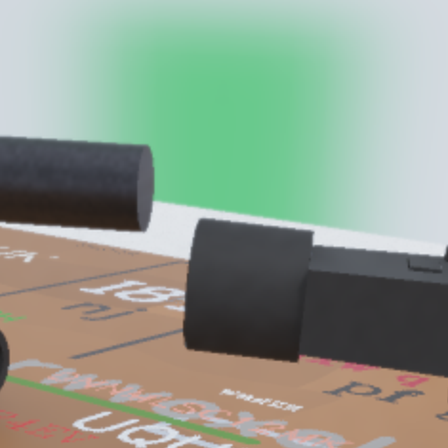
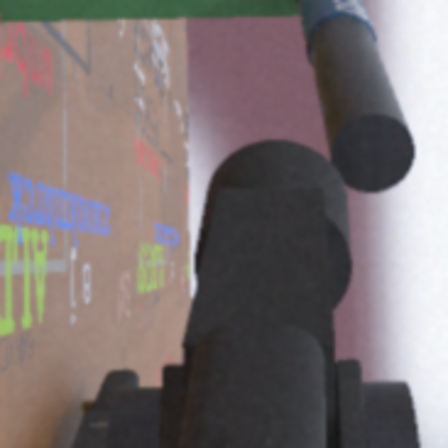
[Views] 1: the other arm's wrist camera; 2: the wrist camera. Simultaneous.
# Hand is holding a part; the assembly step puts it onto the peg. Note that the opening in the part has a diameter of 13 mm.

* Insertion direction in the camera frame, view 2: [-0.02, -0.41, 0.91]
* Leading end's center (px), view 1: (192, 284)
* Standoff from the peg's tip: 6.3 mm
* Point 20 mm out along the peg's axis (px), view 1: (288, 198)
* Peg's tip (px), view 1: (146, 189)
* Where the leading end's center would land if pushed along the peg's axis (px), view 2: (275, 184)
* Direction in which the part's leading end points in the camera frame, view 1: [-0.99, -0.12, 0.02]

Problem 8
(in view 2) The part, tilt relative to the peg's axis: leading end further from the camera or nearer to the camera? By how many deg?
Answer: Nearer, 2 degrees

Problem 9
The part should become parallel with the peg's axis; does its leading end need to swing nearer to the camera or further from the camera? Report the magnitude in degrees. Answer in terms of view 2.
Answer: Further, 2 degrees
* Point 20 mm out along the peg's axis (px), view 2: (391, 216)
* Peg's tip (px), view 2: (373, 154)

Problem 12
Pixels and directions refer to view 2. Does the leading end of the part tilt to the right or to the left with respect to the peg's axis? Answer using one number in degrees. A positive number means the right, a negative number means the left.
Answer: +4

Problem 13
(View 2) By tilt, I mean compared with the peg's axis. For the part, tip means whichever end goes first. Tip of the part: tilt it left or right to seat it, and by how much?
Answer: Left by 4°
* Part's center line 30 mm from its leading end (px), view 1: (396, 308)

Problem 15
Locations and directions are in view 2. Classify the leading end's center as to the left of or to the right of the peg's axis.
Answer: Left
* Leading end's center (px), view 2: (276, 203)

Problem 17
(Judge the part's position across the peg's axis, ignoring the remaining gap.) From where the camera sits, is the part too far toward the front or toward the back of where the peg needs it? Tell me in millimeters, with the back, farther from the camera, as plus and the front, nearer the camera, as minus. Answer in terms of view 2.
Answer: +2.0 mm

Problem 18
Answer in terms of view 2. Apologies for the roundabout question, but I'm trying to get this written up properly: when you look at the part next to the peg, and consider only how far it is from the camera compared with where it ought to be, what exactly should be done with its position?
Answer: Move it closer to the camera
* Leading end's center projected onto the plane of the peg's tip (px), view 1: (150, 280)
